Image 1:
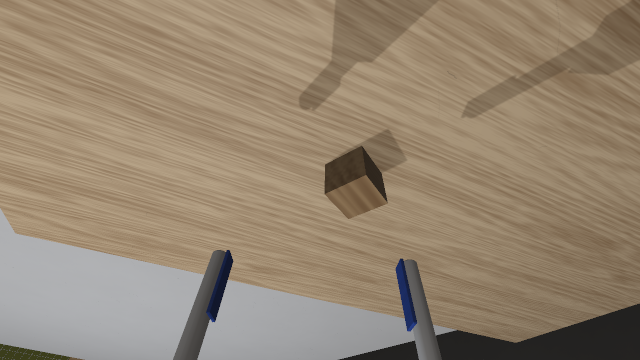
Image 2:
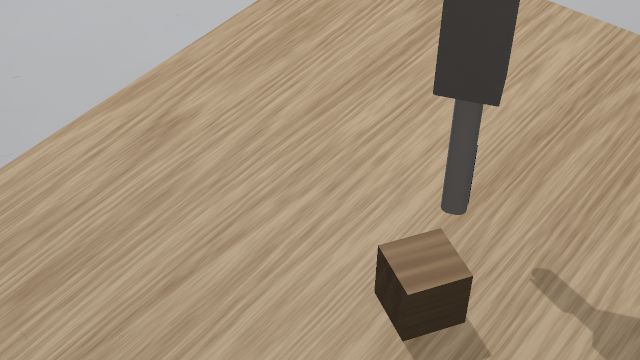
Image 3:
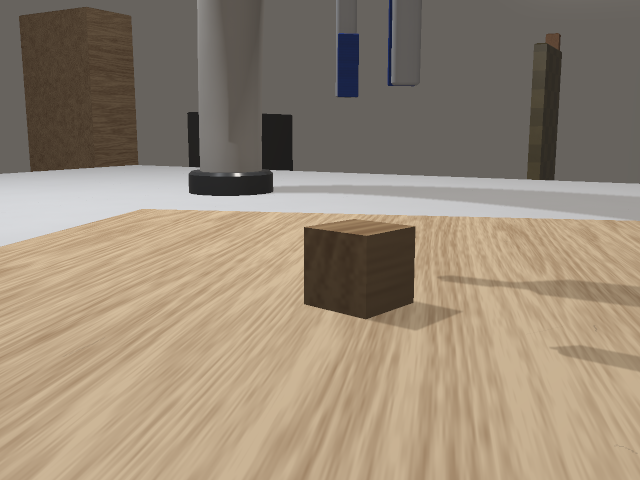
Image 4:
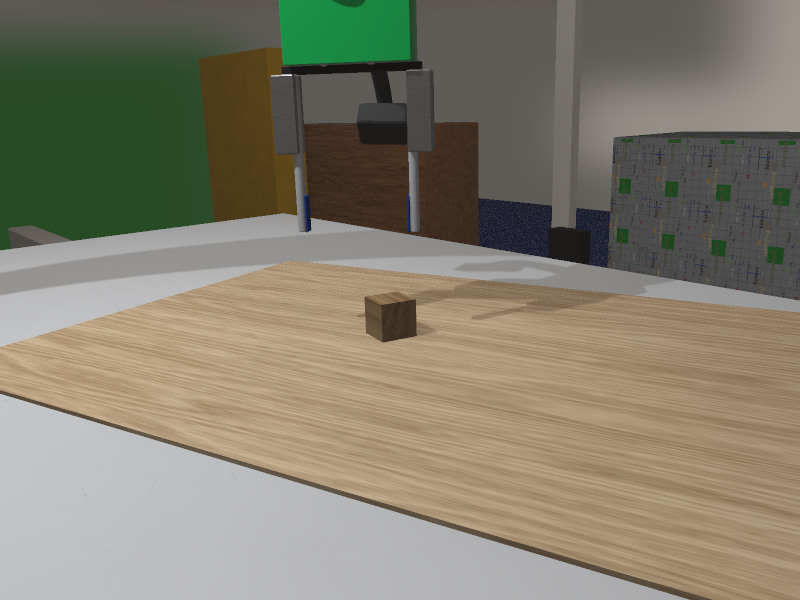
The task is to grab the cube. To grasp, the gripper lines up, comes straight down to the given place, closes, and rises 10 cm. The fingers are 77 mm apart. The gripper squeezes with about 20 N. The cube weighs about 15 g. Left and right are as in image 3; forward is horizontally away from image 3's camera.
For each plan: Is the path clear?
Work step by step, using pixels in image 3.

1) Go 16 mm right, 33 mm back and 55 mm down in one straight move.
Path of the gripper's tip: [370, 92] to [420, 245]
Height above the table: 78 mm to 23 mm
Nothing is in the way.
Answer: Yes
